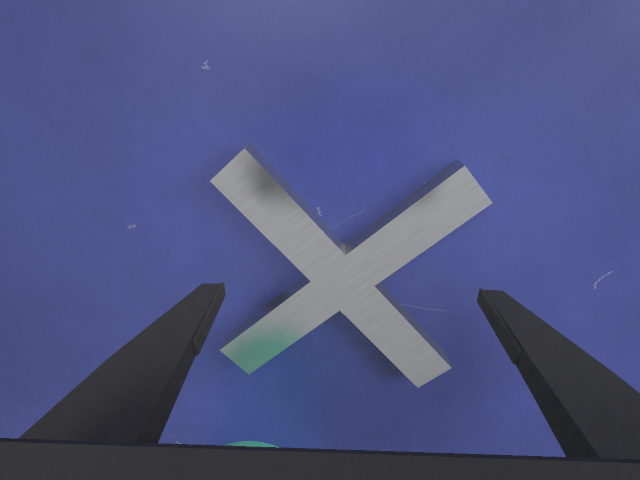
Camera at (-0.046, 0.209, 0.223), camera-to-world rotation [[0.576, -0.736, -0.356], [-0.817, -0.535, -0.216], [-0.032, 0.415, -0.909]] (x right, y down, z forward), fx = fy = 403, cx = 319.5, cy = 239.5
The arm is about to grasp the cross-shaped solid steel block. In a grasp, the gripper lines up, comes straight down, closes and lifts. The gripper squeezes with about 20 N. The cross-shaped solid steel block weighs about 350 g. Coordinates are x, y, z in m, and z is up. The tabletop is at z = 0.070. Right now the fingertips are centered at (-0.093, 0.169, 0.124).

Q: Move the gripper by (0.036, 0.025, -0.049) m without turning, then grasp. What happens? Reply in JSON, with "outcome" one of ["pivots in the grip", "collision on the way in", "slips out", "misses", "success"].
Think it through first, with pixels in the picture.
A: Open fingertips: (248, 110) and (454, 112)
Their height above the table: 0.005 m
Way in: clear.
Between the pads: nothing. They close 0.011 m to the side of it.
Answer: {"outcome": "misses"}

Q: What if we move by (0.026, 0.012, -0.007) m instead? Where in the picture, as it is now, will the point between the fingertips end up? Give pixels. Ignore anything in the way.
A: (371, 187)

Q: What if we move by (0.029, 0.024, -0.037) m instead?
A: (340, 134)
